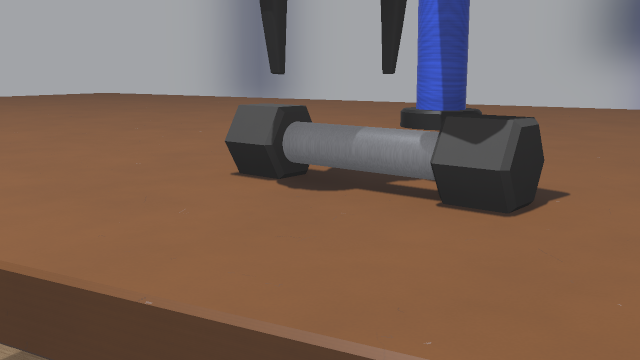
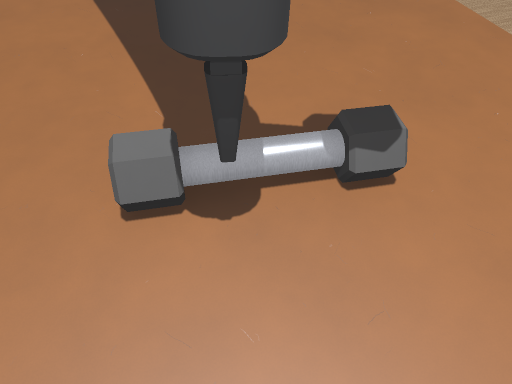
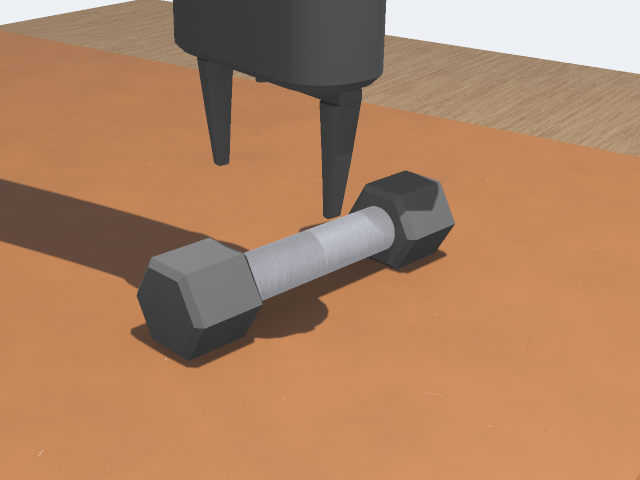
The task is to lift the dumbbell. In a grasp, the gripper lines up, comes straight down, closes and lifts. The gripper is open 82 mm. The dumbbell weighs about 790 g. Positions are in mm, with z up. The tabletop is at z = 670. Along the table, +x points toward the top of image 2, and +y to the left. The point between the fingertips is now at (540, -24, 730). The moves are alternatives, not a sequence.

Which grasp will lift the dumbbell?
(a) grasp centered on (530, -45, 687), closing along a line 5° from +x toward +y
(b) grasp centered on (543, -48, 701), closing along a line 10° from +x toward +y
(a)

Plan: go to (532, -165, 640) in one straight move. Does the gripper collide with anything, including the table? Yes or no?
Yes

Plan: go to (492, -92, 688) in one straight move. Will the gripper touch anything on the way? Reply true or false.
true
